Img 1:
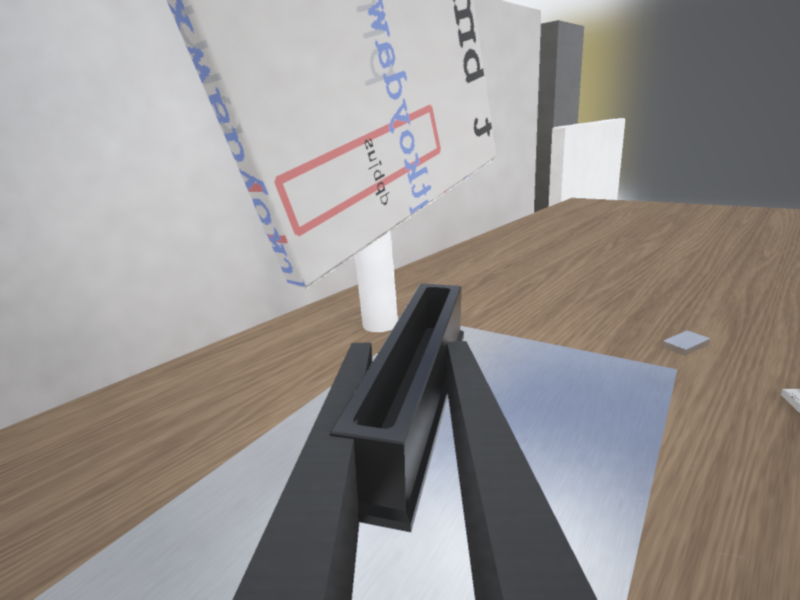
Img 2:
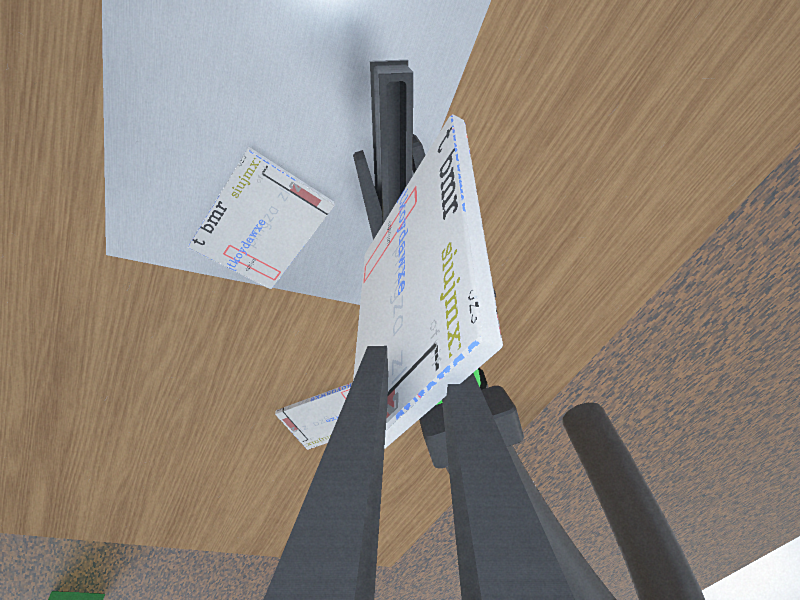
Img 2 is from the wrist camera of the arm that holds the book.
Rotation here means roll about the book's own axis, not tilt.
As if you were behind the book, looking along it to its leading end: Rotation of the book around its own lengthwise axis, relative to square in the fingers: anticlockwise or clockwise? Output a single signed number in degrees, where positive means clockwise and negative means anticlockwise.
29
